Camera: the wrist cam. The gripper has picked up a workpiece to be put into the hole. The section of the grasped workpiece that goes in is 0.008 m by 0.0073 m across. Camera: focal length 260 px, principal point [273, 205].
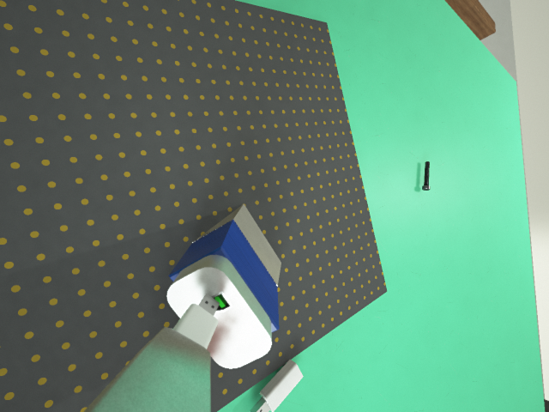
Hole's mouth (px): [219, 303]
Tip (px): [209, 303]
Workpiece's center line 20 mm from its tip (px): [194, 330]
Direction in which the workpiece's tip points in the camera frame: [0.07, -0.18, 0.98]
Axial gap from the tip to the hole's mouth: 0.7 mm
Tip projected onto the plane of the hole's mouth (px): [209, 302]
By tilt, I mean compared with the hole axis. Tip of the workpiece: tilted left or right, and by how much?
Right by 6°
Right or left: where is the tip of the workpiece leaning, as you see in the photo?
right
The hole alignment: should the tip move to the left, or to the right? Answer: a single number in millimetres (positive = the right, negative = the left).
+4.8
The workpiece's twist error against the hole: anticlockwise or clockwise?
The twist error is anticlockwise.
